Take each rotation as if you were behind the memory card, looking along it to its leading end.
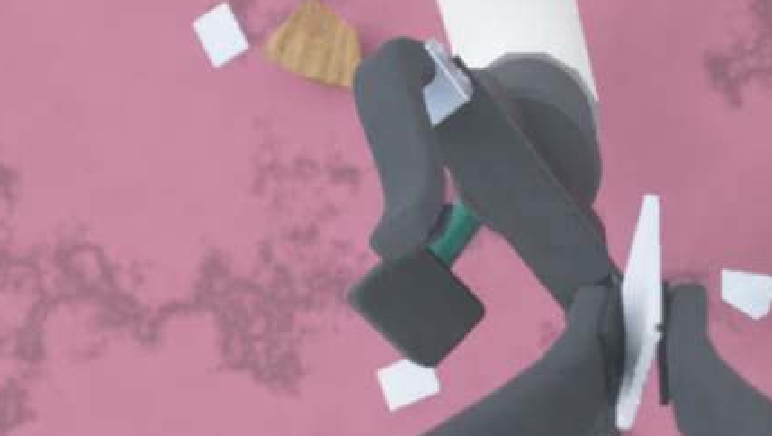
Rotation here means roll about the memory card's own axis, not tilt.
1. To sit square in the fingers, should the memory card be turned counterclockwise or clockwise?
counterclockwise
